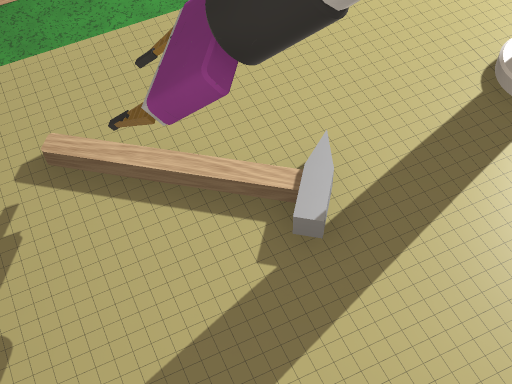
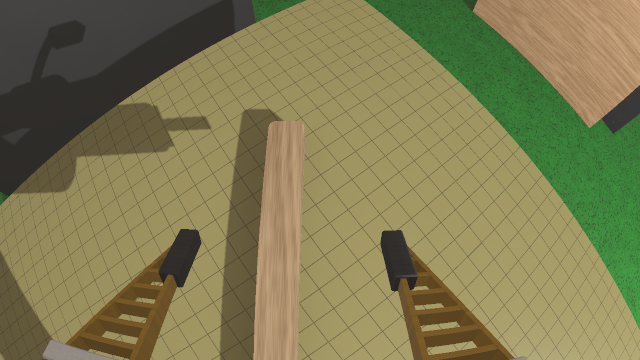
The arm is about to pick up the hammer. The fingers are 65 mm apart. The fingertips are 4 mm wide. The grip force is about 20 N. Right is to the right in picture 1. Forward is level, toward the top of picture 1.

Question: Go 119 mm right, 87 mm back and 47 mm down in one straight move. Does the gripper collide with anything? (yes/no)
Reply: no
